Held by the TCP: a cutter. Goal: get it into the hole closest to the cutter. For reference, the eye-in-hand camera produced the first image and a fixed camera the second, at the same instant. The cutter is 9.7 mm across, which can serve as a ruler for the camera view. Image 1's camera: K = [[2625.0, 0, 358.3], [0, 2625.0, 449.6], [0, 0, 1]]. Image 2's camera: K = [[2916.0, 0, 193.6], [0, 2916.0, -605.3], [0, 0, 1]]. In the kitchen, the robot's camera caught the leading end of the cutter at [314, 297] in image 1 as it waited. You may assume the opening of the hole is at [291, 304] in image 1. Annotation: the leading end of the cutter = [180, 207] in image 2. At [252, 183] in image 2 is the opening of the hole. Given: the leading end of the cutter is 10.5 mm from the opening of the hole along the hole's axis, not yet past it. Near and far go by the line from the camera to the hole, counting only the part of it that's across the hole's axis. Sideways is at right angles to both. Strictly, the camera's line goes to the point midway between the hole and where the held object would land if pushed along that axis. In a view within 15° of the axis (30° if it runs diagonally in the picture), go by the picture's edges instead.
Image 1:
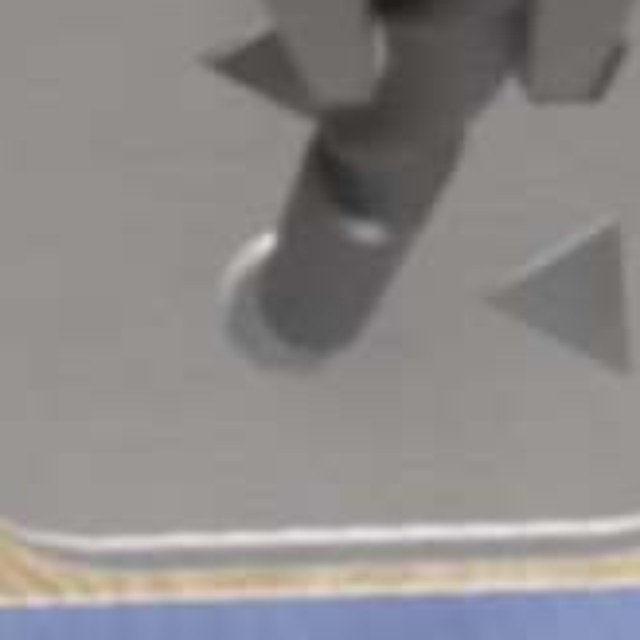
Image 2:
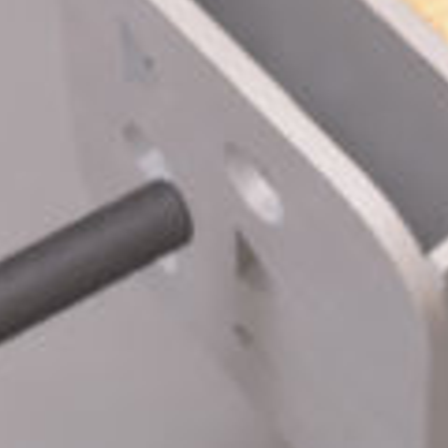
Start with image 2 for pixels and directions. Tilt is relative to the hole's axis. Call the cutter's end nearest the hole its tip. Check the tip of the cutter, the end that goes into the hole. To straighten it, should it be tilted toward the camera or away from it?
Away from it
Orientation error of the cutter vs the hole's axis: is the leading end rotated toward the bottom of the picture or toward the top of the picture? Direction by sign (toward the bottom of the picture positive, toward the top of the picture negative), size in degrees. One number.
8
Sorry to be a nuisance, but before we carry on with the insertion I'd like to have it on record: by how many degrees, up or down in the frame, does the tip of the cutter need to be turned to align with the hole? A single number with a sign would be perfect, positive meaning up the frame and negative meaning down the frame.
+8°
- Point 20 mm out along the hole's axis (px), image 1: [276, 251]
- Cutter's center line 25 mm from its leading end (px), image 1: [349, 221]
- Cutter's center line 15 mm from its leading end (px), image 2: [83, 258]
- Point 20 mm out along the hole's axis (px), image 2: [137, 267]
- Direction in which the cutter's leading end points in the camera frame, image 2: [0.86, -0.36, 0.35]
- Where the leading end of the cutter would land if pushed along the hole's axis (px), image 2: [240, 163]
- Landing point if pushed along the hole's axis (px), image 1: [320, 323]
